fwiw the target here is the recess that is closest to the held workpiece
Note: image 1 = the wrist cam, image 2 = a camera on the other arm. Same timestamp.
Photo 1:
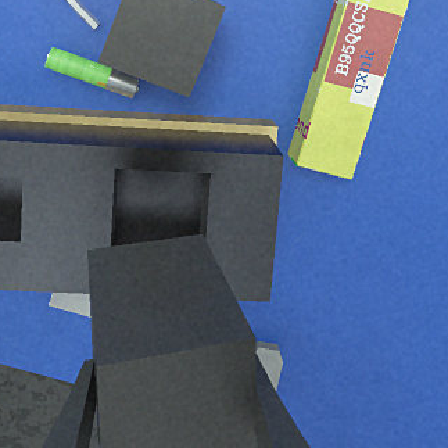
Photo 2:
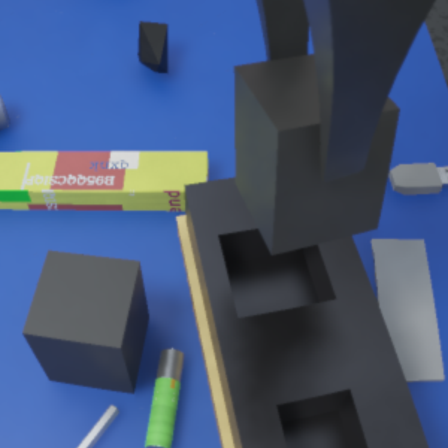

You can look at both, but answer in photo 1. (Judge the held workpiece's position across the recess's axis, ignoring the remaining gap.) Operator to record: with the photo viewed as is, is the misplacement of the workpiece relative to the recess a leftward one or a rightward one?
Leftward
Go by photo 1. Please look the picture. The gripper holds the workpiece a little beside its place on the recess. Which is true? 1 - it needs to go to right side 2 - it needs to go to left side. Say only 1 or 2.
1
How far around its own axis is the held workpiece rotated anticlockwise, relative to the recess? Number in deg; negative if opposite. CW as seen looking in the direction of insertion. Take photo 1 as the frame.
5
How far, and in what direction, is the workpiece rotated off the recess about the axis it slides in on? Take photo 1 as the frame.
5 degrees counterclockwise
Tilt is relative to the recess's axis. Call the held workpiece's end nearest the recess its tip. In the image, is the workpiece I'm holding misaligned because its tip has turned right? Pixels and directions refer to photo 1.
No
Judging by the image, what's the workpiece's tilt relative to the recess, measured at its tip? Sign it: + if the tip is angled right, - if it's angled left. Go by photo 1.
-10°
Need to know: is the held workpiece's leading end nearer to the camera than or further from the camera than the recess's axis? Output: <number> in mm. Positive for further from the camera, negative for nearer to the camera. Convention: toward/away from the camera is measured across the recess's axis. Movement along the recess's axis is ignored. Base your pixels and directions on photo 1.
5.3
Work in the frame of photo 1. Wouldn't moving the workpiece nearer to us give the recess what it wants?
Yes
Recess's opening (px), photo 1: [159, 216]
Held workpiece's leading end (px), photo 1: [148, 295]
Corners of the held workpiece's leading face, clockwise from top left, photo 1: [87, 249], [202, 234], [204, 337], [92, 357]
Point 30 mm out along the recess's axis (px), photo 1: [160, 256]
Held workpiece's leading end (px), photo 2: [304, 204]
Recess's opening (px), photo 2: [275, 266]
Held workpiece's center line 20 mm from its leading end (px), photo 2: [308, 159]
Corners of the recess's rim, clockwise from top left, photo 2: [217, 234], [308, 219], [336, 299], [238, 318]
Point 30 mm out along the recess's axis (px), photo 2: [282, 222]
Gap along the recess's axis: 44.1 mm
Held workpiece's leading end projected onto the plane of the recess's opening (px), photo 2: [291, 271]
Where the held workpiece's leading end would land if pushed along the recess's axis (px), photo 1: [150, 228]
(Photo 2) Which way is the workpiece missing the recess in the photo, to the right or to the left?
It's missing it to the right.
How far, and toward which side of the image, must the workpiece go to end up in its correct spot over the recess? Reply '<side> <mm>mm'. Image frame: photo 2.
left 6.6mm
